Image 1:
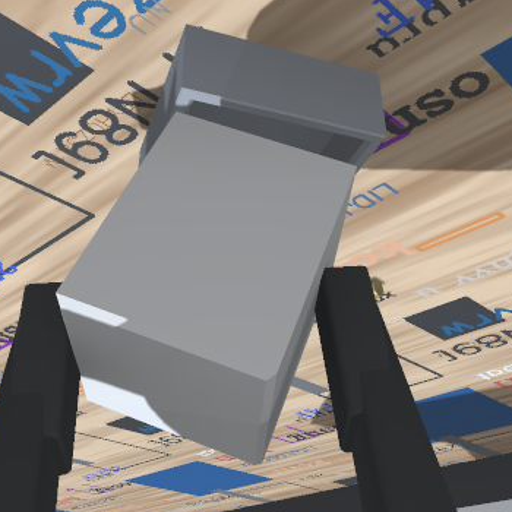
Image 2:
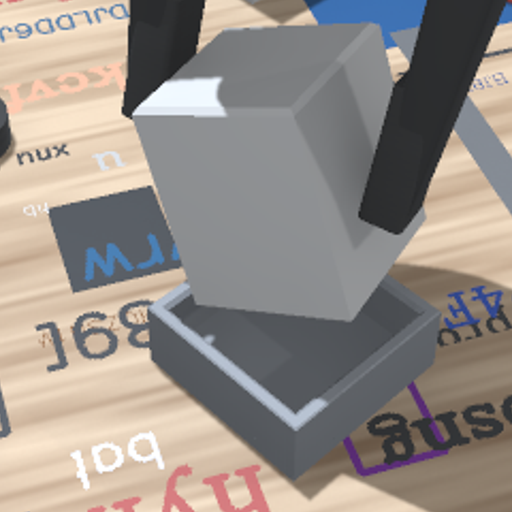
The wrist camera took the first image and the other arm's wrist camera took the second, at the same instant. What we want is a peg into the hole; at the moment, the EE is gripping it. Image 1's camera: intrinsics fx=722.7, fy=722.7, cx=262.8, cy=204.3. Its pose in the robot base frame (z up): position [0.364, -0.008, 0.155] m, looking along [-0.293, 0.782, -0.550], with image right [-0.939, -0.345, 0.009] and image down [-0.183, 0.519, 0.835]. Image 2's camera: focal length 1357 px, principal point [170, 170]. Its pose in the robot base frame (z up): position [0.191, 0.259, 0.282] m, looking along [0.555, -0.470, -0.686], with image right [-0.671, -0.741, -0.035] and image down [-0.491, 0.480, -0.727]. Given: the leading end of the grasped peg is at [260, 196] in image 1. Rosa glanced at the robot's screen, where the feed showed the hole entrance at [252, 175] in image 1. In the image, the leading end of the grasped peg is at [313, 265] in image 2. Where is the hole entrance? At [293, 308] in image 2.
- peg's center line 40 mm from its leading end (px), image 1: [183, 353]
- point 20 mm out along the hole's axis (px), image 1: [252, 252]
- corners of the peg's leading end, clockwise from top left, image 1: [184, 113], [351, 164], [327, 268], [187, 222]
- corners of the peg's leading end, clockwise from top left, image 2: [281, 217], [420, 225], [350, 322], [204, 306]
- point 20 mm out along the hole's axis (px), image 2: [296, 244]
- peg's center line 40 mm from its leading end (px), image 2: [265, 99]
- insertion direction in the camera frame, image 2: [0.04, 0.73, 0.69]
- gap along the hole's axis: 9.4 mm
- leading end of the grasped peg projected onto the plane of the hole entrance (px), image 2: [311, 295]
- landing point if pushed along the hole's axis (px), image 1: [260, 161]
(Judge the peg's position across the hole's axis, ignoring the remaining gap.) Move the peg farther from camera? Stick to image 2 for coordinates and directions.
No
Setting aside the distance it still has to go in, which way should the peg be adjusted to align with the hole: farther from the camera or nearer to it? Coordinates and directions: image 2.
Nearer
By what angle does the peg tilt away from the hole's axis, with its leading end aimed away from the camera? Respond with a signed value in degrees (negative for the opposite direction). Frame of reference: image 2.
-14.8
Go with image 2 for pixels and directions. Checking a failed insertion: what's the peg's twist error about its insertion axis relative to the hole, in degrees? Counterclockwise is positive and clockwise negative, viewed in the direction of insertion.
17.7°
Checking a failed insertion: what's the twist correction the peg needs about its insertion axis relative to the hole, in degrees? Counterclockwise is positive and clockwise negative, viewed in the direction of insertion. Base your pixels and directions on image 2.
-17.7°
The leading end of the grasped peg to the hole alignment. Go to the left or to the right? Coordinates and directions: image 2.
left
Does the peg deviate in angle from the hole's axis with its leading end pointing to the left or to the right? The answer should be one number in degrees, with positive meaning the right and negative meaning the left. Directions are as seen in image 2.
+16.3
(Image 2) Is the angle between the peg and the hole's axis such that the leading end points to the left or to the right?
right
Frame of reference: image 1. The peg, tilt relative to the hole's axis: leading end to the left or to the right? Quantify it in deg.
right, 20.6°
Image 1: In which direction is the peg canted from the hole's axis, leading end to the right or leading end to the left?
right
